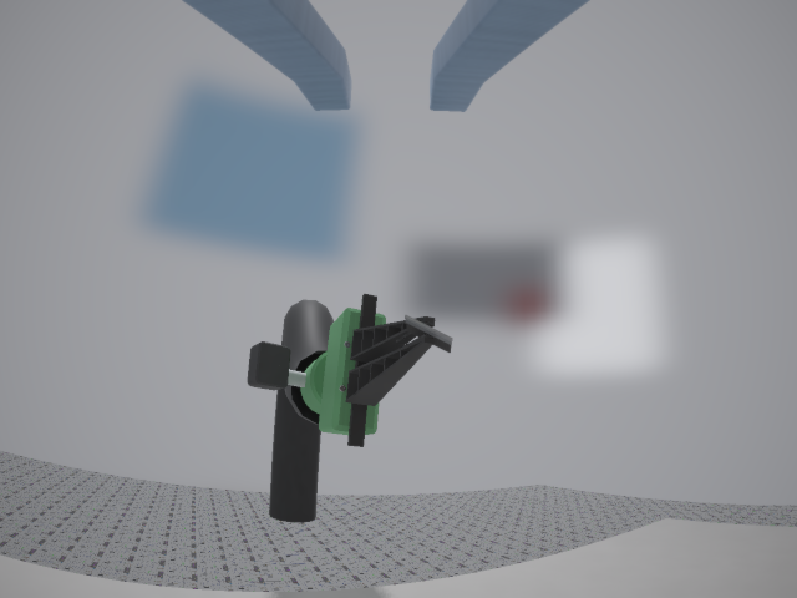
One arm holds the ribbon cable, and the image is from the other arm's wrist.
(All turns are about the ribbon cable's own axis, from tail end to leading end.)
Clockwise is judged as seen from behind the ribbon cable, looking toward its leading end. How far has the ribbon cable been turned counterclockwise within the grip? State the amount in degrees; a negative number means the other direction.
+25
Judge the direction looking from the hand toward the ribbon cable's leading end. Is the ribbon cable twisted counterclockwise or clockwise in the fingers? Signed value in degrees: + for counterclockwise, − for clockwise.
+25
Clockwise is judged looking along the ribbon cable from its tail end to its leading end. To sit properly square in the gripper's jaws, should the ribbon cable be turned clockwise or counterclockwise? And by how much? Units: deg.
25° clockwise
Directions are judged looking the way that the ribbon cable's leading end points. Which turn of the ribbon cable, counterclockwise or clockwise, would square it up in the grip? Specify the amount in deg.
25° clockwise
